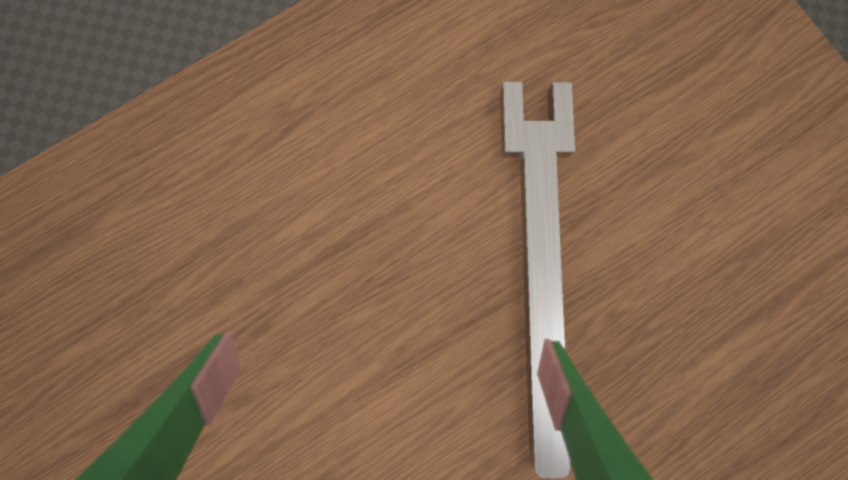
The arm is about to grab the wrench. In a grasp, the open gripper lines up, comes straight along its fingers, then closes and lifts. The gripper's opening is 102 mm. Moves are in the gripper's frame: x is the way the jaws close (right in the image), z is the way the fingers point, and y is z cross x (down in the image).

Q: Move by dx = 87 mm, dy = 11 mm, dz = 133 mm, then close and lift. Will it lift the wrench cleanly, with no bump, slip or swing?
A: Yes

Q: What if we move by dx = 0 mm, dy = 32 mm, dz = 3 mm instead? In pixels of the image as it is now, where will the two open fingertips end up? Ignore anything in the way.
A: (257, 406) and (524, 411)

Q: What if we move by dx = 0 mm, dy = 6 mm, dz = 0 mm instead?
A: (240, 364) and (537, 369)

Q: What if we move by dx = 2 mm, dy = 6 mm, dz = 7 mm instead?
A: (253, 348) and (537, 354)
